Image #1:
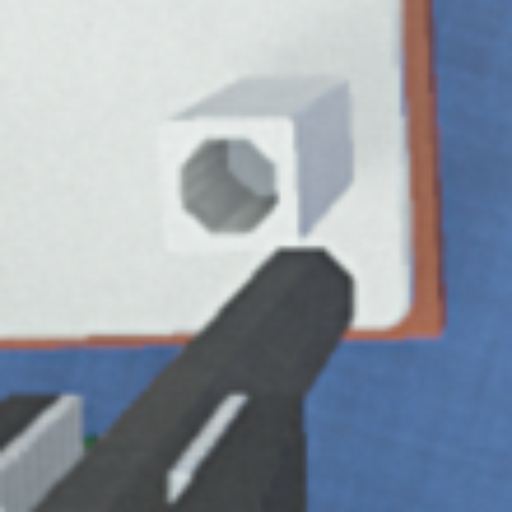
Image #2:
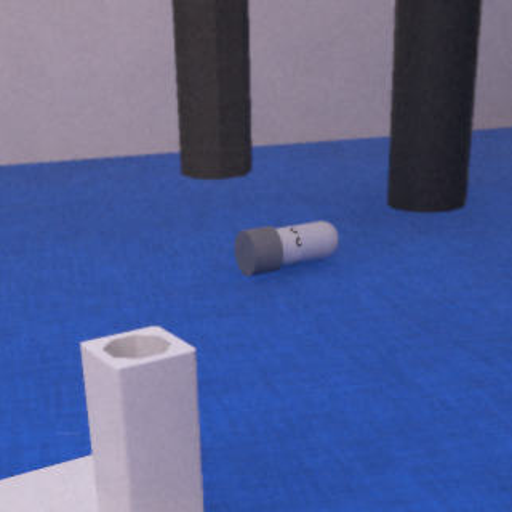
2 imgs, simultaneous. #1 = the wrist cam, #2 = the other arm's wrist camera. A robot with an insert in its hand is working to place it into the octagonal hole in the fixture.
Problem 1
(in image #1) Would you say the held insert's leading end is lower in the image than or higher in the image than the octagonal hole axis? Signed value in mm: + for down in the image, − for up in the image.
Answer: +7

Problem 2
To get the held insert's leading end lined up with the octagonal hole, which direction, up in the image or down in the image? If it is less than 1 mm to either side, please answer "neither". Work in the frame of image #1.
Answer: up

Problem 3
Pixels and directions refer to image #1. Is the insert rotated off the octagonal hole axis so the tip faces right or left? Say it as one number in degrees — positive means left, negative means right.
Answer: 0

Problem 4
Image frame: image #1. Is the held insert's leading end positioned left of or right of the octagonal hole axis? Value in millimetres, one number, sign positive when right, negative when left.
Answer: +14
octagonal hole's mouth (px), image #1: [228, 186]
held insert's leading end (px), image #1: [302, 297]
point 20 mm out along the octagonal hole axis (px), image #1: [189, 217]
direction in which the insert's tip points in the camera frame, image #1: [0.00, -0.15, 0.99]
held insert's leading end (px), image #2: [216, 172]
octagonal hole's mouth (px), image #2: [137, 346]
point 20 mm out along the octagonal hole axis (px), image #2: [128, 236]
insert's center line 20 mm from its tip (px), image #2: [212, 42]
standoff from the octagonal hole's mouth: 30 mm
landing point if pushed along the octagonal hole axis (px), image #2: [222, 341]
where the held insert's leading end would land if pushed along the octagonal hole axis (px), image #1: [346, 240]
